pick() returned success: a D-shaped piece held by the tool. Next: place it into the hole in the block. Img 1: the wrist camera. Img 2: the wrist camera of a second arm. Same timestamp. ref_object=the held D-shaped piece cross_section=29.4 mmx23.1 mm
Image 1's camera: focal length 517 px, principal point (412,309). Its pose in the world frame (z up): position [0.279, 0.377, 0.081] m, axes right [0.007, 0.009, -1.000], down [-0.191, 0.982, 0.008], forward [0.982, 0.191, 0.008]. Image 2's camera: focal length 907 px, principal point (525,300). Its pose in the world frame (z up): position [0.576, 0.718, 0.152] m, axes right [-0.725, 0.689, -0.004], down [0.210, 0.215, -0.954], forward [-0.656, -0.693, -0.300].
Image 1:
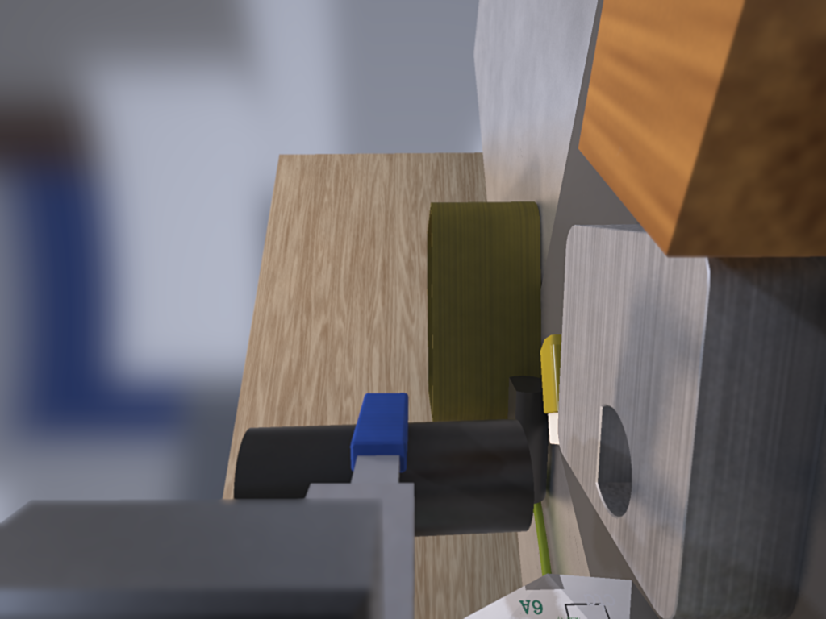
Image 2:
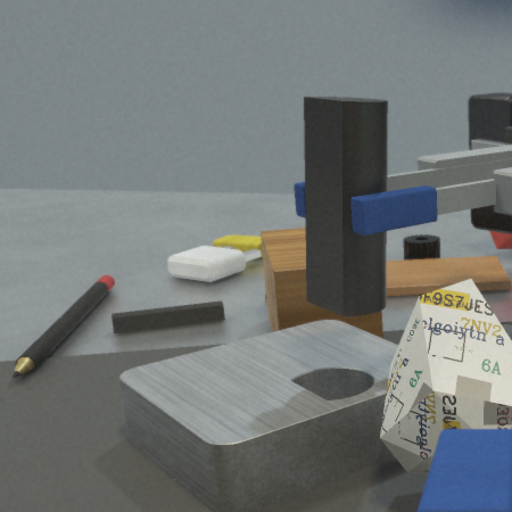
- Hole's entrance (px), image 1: (609,459)
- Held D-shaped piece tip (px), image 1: (518,473)
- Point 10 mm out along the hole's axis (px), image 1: (574,459)
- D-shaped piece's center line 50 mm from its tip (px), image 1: (334,480)
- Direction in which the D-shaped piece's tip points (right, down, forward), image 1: [1.00, -0.02, 0.06]
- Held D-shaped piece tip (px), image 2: (344,305)
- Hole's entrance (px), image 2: (331,383)
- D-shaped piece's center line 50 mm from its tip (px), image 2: (344,165)
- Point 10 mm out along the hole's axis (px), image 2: (329,357)
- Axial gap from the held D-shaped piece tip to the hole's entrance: 27.7 mm
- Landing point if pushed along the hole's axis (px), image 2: (349,377)
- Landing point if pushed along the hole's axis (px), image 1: (620,472)

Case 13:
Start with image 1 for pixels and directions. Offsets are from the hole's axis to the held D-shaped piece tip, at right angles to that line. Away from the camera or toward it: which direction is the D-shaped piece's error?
Toward the camera.

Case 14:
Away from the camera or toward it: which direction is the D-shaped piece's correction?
Away from the camera.

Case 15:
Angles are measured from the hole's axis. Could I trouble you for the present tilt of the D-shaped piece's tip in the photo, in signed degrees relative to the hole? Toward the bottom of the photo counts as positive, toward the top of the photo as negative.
-2°

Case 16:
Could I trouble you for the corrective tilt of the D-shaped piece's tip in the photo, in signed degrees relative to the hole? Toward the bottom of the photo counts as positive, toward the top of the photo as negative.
+2°

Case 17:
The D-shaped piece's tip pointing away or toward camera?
away

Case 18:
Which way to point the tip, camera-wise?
Toward the camera.
